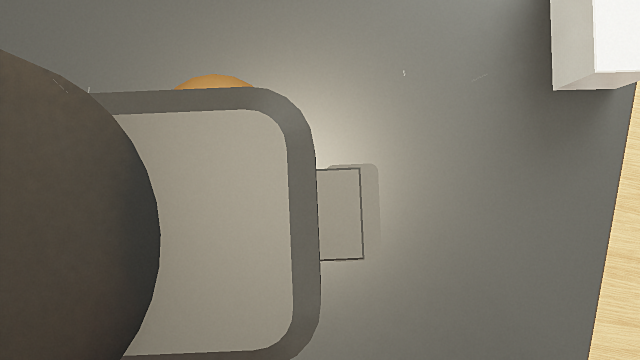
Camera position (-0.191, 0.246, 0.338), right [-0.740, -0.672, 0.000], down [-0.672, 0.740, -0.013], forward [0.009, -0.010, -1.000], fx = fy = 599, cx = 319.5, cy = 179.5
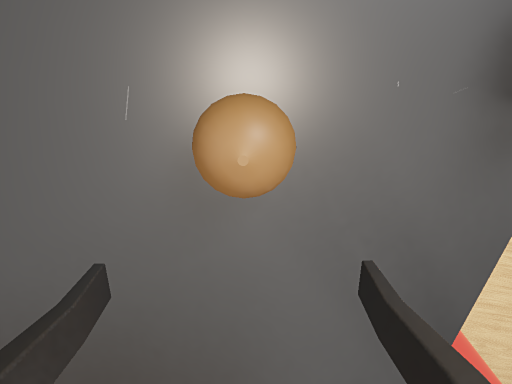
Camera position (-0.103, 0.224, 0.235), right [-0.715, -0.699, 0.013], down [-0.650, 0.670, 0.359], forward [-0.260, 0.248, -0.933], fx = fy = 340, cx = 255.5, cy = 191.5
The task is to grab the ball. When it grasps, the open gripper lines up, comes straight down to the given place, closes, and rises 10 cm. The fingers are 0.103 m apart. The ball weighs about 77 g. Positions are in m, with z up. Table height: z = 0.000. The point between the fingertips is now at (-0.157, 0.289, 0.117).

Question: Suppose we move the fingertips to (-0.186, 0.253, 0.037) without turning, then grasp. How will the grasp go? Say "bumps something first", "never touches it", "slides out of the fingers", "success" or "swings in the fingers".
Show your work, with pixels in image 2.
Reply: Open fingertips: (231, 197) and (395, 195)
Their height above the table: 0.037 m
Way in: a finger hits the ball at (229, 192).
Answer: bumps something first

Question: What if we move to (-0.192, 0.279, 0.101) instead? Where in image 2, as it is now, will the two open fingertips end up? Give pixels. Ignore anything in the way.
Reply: (196, 291) and (413, 288)

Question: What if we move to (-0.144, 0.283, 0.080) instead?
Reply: (124, 213) and (330, 211)
